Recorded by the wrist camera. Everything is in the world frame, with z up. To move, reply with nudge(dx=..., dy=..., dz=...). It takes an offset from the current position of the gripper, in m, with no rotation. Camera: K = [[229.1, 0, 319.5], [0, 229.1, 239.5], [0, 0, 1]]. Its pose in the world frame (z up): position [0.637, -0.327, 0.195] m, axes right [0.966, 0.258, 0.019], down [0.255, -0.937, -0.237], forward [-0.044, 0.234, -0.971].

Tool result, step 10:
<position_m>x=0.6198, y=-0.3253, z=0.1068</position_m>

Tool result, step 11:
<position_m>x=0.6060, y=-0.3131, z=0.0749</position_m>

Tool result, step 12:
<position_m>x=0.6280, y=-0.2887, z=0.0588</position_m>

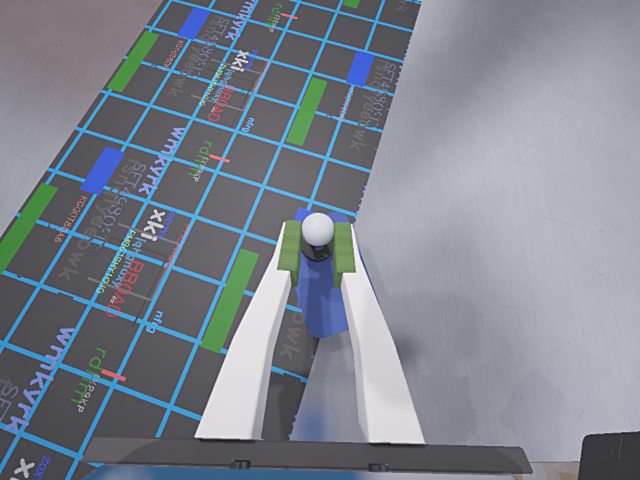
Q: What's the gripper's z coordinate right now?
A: 0.0588 m
